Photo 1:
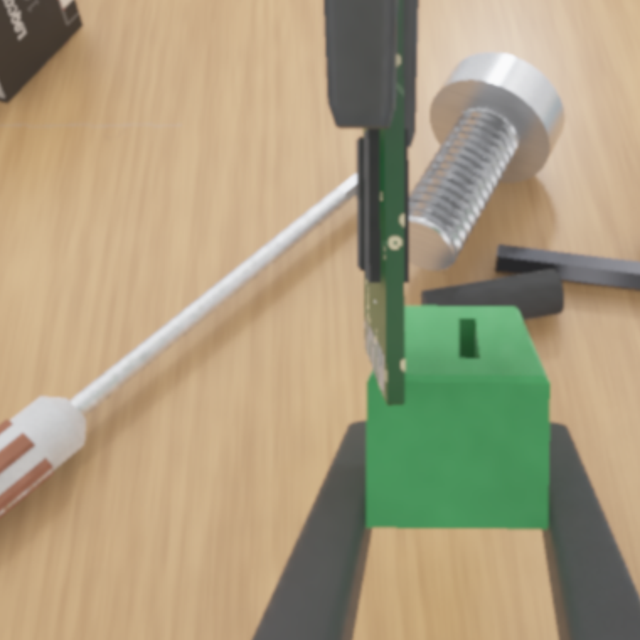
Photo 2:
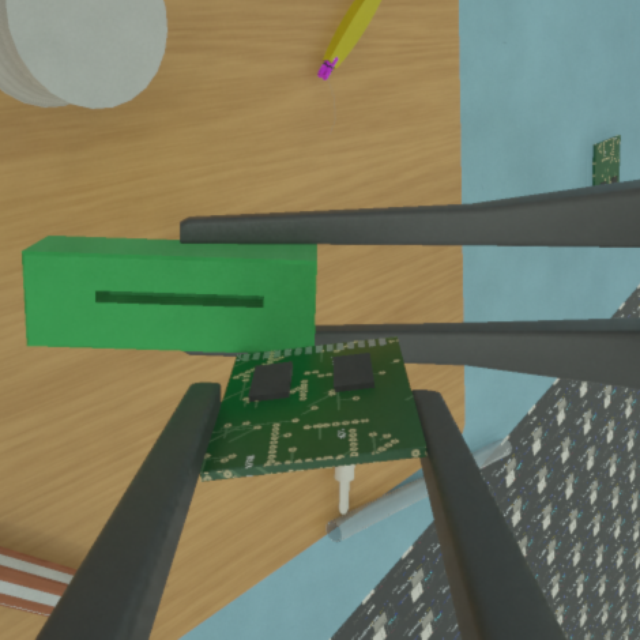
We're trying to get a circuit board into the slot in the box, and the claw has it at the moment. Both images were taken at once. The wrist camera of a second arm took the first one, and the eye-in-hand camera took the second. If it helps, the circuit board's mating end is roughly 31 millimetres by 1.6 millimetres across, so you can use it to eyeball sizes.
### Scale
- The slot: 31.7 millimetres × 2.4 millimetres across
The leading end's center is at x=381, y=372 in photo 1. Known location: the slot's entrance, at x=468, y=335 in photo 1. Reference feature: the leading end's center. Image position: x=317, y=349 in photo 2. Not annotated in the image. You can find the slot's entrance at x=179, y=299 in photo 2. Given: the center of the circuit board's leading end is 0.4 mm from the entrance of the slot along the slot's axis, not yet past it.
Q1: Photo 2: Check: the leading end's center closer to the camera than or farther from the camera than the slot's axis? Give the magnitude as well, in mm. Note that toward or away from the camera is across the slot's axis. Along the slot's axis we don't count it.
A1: 2 mm farther
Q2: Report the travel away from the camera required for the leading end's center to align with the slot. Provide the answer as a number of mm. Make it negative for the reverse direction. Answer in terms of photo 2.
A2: -2
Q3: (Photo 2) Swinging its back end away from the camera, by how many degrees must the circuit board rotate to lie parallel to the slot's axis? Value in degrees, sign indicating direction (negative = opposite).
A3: -1
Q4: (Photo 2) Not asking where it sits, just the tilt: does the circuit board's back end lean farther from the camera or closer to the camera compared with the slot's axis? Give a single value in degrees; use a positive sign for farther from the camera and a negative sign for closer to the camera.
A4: 1
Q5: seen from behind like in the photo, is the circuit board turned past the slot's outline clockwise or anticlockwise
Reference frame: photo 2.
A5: anticlockwise
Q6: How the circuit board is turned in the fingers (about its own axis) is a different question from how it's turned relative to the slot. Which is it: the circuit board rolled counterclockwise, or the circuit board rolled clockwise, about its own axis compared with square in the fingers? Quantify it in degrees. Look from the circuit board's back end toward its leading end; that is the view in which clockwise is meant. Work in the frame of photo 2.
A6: 9° counterclockwise
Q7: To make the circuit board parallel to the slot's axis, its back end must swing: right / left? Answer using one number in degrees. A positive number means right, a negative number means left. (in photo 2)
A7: 1
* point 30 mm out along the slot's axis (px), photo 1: x=471, y=98
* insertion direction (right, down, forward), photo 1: [-0.01, 1.00, 0.09]
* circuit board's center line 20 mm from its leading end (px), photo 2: x=315, y=389
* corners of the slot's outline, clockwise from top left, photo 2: x=95, y=290, x=263, y=295, x=263, y=307, x=95, y=302
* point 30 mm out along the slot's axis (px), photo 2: x=146, y=352
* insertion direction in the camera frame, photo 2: [-0.01, -0.24, 0.97]
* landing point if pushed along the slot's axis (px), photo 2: x=317, y=348
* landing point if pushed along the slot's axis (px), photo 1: x=381, y=376
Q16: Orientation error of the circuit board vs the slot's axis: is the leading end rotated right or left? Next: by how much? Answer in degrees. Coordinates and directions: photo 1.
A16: 1° right
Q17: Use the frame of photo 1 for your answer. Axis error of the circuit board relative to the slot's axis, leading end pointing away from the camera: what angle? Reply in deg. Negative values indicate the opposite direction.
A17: -1
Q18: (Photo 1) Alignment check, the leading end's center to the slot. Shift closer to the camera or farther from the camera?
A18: farther
